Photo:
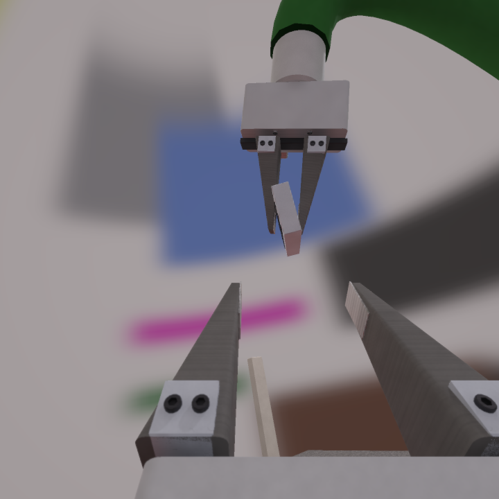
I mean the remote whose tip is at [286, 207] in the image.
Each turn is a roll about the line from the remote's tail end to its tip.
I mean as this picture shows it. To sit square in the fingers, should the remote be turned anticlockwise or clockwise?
Clockwise

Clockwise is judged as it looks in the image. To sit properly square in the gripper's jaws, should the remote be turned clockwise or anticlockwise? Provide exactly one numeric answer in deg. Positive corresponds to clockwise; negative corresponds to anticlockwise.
18

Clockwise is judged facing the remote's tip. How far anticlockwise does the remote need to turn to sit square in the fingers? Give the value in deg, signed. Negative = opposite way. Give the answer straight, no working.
-18

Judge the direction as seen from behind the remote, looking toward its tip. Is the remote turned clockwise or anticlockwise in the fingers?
Clockwise
